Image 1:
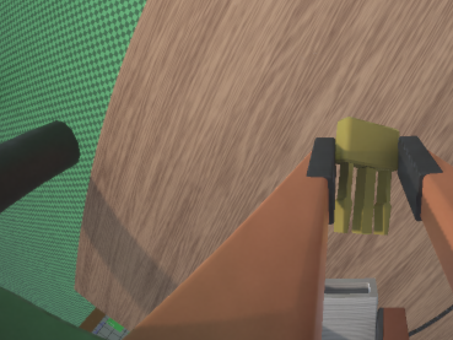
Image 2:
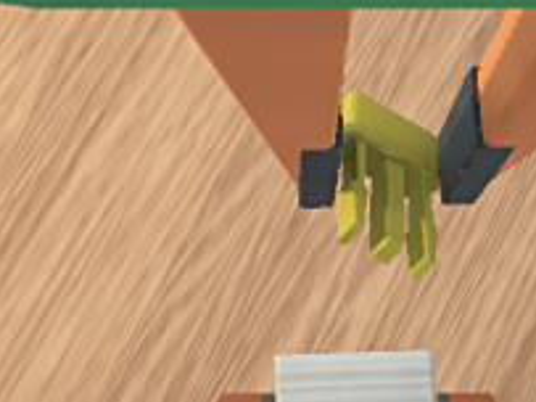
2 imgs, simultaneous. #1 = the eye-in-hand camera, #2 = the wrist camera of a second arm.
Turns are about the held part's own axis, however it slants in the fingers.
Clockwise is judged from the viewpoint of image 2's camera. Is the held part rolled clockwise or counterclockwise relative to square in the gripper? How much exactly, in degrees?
clockwise, 32°
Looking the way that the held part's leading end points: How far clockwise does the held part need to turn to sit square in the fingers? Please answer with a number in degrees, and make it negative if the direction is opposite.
+32
